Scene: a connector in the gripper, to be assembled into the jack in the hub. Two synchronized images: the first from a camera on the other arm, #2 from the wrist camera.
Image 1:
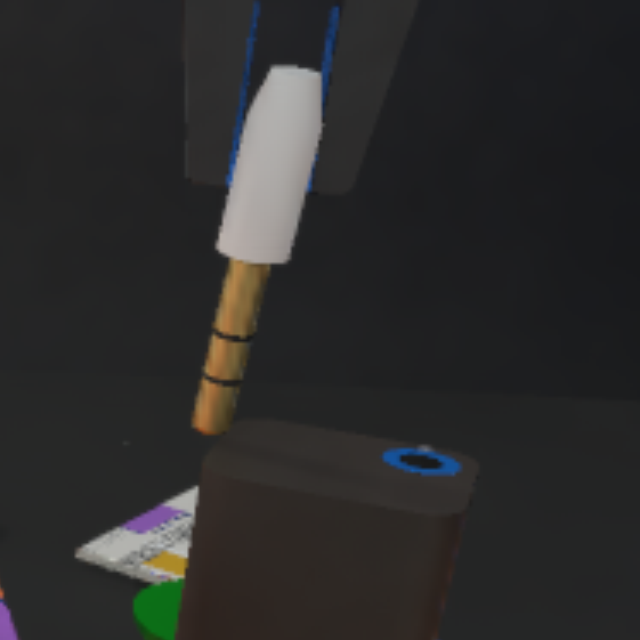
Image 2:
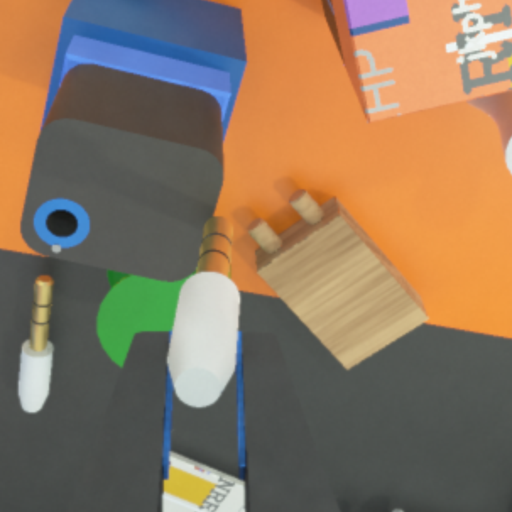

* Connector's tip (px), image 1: (209, 429)
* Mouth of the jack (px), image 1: (421, 461)
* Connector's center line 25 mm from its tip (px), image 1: (245, 283)
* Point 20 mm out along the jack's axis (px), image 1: (448, 341)
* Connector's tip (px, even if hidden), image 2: (218, 227)
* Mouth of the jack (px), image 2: (61, 223)
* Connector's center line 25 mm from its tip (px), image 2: (211, 285)
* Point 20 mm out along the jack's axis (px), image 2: (46, 274)
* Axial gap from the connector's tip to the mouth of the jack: 1.9 mm
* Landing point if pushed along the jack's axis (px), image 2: (218, 223)
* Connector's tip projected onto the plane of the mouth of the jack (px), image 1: (207, 440)
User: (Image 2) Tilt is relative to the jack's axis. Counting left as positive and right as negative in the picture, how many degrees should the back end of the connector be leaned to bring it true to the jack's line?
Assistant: -4.5°
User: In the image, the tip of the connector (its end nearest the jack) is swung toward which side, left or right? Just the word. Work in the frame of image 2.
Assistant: right
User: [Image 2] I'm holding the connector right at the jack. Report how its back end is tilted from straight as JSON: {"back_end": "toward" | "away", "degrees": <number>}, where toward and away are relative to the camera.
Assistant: {"back_end": "toward", "degrees": 3.9}
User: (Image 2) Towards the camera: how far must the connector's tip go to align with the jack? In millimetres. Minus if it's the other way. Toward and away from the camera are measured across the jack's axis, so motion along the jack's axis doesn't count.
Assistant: -5.3
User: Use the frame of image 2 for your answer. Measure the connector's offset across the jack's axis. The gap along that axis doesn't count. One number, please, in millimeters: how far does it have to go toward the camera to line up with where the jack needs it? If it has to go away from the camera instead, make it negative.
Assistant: -5.3 mm
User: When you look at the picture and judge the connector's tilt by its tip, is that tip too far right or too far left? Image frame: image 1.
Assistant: The tip is too far left.
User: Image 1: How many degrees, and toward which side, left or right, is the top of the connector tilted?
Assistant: 4.4 degrees, right
